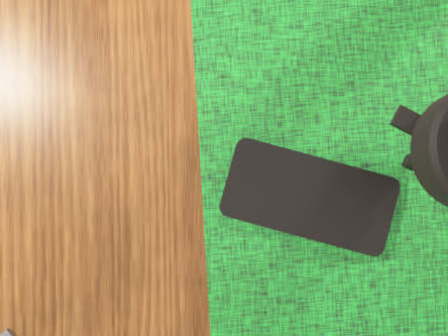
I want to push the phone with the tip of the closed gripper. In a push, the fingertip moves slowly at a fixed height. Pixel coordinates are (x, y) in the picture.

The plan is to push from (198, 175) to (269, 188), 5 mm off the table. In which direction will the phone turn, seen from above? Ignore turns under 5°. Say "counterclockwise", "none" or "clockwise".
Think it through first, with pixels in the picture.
In the picture, it goes mostly right.
The center of mass is at (309, 196).
The push's line passes through the center of mass.
Pushing right, through the center of mass, slides it with almost no turn.
Answer: none
